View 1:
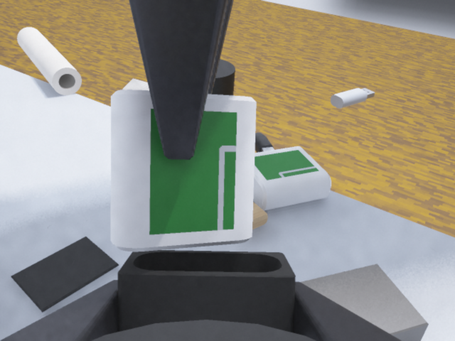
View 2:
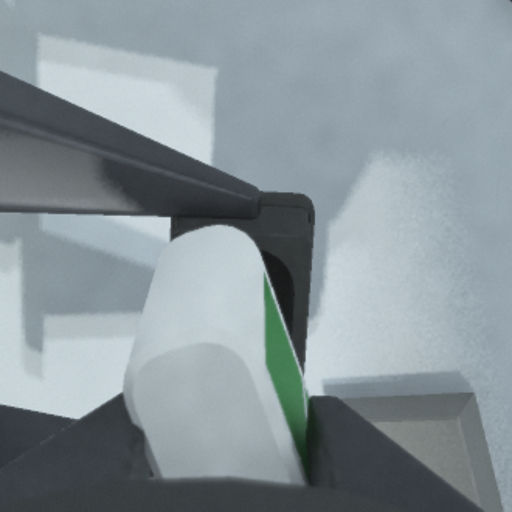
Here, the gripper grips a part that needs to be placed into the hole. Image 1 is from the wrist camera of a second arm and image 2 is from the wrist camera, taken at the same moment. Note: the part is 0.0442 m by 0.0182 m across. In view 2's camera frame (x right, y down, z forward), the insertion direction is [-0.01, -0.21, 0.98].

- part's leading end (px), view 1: (183, 241)
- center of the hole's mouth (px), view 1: (208, 261)
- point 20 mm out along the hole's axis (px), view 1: (209, 198)
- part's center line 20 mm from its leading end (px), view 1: (184, 177)
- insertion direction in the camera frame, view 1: [-0.03, 1.00, 0.09]
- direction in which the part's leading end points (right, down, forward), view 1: [-0.03, 1.00, 0.09]
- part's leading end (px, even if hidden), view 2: (237, 341)
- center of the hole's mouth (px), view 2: (235, 366)
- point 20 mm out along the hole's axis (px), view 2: (232, 421)
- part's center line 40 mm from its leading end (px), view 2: (231, 466)
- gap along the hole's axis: 6.3 mm
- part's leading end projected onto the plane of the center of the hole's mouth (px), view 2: (238, 327)
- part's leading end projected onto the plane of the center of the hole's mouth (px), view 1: (183, 260)
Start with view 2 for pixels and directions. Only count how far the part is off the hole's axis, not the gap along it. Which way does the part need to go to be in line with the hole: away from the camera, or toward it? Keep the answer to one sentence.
It needs to go away from the camera.
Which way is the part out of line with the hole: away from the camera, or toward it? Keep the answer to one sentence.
It is out of line toward the camera.
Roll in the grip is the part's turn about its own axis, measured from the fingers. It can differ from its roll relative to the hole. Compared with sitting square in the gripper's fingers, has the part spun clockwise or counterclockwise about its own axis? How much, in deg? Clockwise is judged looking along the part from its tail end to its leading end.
counterclockwise, 22°
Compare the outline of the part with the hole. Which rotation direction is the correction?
Clockwise
